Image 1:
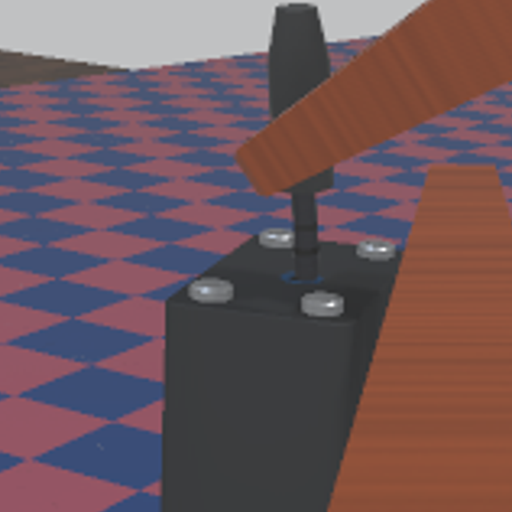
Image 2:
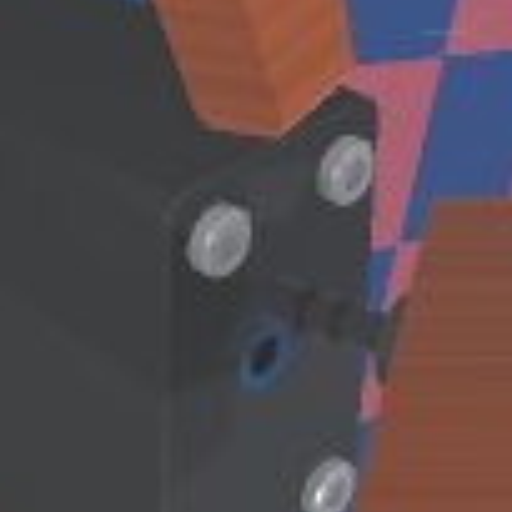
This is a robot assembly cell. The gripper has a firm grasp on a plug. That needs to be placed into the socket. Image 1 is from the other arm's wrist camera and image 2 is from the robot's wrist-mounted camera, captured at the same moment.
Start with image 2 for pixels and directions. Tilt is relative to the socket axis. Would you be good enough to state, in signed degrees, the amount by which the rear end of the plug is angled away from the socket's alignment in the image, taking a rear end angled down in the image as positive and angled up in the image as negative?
-7°
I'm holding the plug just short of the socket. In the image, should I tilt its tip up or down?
Up
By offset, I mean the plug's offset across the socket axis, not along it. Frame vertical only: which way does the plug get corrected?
Toward the bottom
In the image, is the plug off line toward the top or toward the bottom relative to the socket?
Toward the top
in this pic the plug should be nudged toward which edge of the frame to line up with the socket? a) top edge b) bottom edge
b
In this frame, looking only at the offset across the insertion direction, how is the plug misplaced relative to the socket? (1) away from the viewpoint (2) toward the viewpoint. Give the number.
2
